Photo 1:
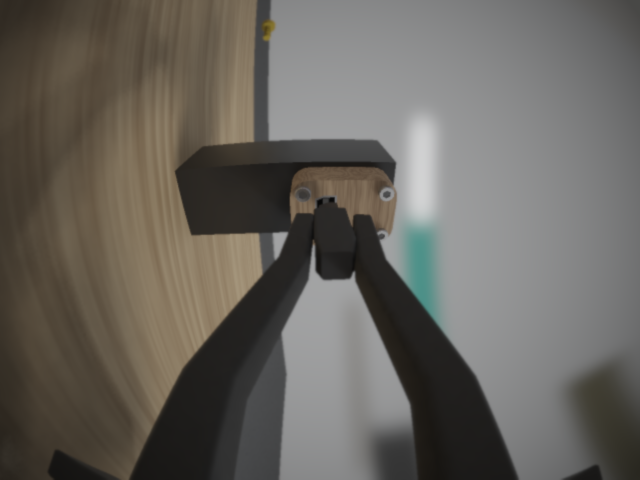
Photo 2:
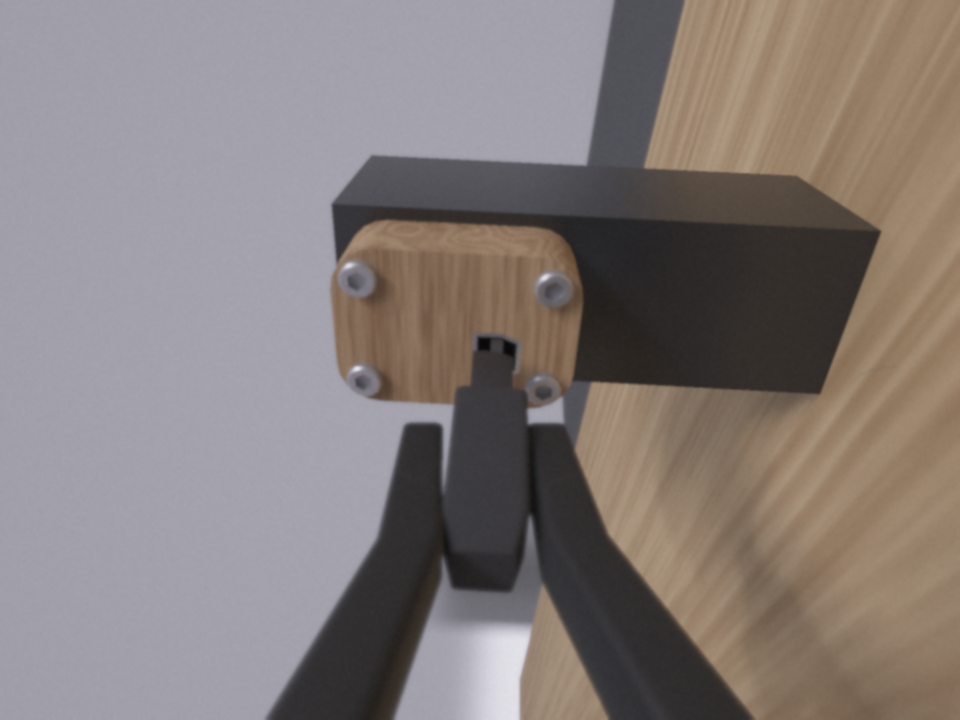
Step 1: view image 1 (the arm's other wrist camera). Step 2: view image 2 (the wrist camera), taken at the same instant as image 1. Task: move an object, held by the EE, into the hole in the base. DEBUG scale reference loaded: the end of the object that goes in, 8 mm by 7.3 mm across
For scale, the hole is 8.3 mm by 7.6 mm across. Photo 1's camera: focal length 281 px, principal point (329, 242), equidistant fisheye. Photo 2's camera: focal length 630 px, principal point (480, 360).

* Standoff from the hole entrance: 5 mm
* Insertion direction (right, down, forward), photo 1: [-0.06, -0.58, 0.81]
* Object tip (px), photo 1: (327, 211)
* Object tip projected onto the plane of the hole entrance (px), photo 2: (493, 355)
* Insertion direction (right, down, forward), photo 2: [0.04, -0.51, 0.86]
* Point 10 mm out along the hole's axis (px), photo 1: (327, 218)
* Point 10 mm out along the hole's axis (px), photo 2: (495, 384)
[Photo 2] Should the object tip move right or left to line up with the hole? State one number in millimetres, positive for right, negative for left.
1
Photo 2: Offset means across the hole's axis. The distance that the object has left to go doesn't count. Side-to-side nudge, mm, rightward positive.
1 mm
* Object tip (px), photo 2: (492, 367)
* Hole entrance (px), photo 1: (325, 206)
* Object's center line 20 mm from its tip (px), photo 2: (488, 448)
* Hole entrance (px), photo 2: (496, 356)
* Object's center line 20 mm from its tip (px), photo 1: (331, 232)
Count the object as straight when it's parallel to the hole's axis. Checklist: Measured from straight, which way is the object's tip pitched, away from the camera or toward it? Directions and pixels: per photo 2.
The tip is pitched 8° toward the camera.
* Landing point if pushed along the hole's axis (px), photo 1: (327, 206)
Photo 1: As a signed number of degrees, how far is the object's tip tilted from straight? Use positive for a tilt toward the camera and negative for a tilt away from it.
-8°
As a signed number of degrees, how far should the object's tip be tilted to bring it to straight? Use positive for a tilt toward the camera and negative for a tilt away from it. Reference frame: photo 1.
+8°
